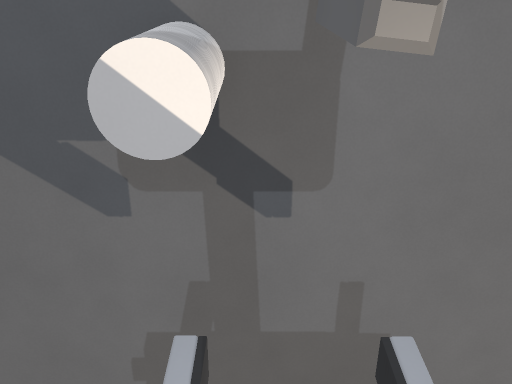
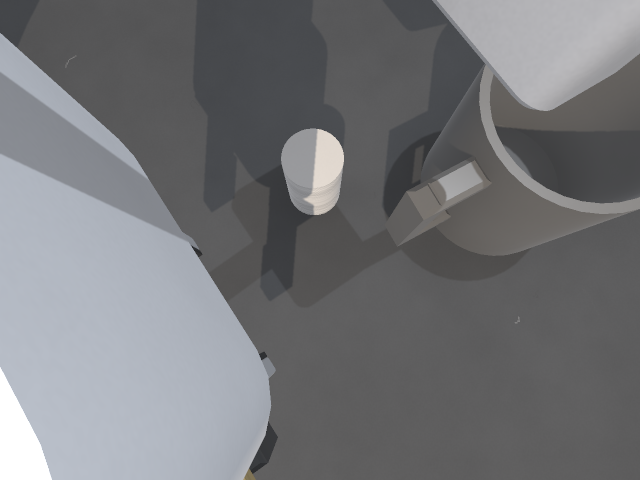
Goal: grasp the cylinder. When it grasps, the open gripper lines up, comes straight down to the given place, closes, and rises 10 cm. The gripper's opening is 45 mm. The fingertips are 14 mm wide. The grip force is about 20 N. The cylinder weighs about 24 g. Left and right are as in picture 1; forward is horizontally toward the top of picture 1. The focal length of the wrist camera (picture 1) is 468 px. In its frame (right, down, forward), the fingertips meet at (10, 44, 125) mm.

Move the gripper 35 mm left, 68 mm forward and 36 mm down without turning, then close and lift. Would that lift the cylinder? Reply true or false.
true
